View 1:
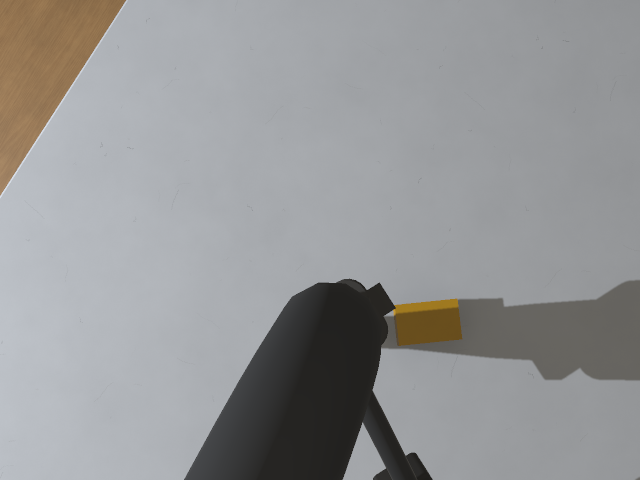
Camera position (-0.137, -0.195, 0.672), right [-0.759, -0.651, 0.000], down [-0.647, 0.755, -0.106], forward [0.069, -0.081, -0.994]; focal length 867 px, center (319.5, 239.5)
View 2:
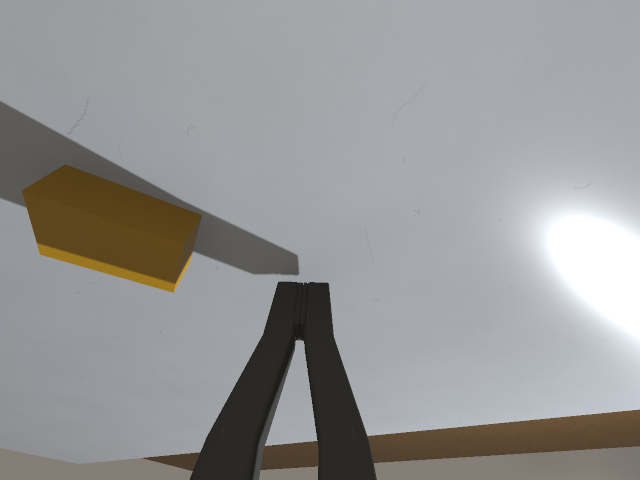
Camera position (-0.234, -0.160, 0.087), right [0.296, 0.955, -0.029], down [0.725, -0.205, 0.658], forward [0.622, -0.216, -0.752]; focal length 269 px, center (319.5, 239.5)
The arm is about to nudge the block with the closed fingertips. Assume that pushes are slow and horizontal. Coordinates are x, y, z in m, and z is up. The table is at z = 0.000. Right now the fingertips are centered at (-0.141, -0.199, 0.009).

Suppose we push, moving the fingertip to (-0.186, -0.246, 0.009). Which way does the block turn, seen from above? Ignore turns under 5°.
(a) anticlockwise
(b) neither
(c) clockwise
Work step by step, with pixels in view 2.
The push goes from (303, 291) to (155, 243).
In view 2, it goes mostly left.
The center of mass is at (124, 234).
The push's line passes through the center of mass.
Pushing left, through the center of mass, slides it with almost no turn.
Answer: b

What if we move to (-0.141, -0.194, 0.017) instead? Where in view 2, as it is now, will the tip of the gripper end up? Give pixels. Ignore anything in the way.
(313, 305)
